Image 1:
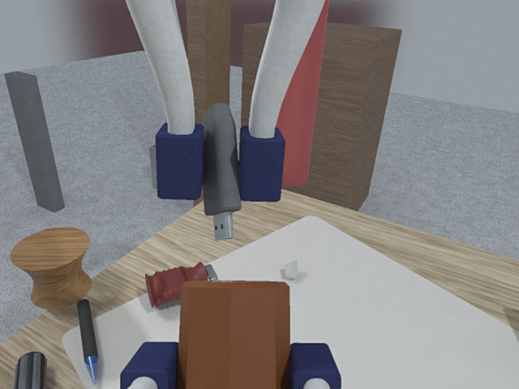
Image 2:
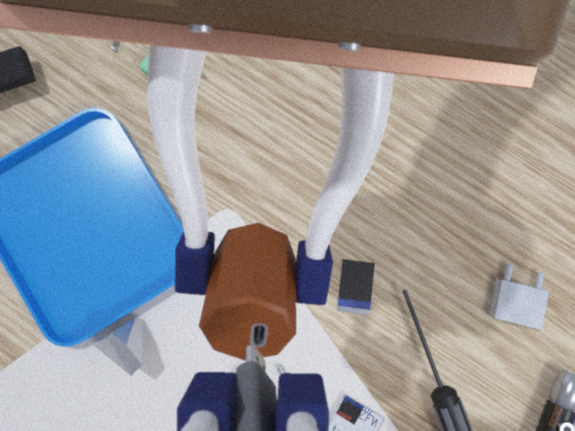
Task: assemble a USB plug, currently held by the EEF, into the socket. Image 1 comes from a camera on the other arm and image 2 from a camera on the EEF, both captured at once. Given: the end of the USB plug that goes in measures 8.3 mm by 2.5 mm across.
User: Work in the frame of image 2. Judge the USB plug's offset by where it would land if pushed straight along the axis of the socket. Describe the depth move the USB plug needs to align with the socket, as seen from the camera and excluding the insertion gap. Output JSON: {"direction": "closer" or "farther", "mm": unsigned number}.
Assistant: {"direction": "farther", "mm": 5.5}
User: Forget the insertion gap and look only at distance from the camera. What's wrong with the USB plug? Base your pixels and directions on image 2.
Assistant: Too close to the camera.
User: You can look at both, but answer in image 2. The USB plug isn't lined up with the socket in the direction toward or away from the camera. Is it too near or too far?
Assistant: Too near
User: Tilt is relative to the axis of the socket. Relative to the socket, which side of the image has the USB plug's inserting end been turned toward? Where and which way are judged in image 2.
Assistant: Left
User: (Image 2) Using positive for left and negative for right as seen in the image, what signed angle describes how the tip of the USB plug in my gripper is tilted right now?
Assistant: 5°
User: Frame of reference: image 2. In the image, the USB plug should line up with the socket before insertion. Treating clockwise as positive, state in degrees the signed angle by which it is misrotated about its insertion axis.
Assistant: -31°
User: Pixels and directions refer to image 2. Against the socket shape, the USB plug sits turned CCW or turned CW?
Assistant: CCW
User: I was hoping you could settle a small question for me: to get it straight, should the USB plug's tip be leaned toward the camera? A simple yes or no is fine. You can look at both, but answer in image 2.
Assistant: Yes
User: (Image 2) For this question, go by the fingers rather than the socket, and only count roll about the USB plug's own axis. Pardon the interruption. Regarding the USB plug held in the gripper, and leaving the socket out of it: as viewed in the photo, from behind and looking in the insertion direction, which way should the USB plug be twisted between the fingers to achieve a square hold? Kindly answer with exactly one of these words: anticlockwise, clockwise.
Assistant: clockwise
